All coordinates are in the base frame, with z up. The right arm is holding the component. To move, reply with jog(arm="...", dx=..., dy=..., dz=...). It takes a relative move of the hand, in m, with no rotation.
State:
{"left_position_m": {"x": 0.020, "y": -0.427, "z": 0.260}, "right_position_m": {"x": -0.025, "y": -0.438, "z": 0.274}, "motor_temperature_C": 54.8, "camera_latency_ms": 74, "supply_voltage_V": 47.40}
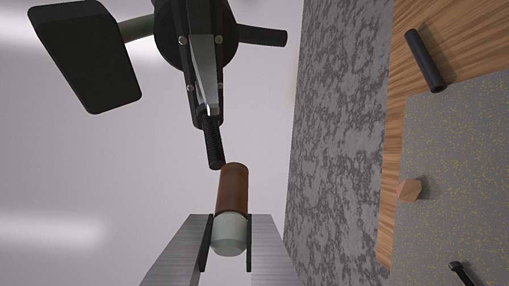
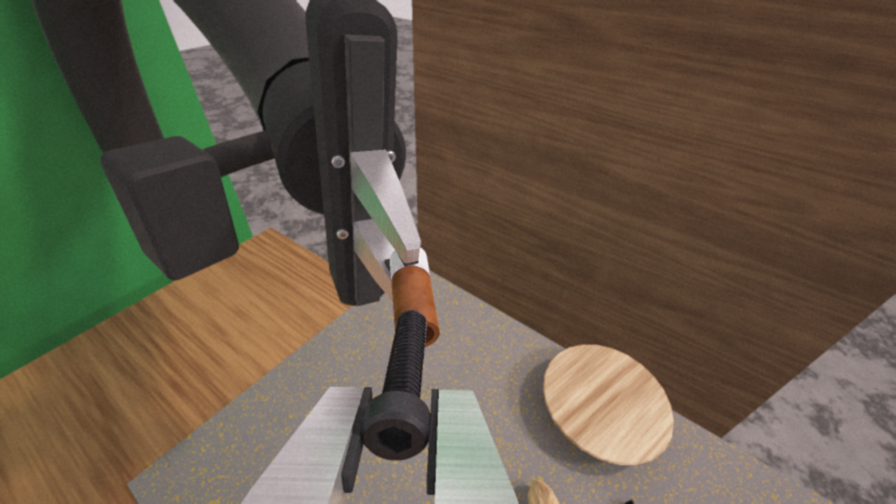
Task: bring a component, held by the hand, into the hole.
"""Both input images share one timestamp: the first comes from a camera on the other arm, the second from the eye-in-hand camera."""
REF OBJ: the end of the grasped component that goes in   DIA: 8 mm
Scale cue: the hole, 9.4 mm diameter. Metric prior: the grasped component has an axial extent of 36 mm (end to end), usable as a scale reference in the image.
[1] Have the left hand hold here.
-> jog(arm="left", dx=0.000, dy=0.000, dz=0.000)
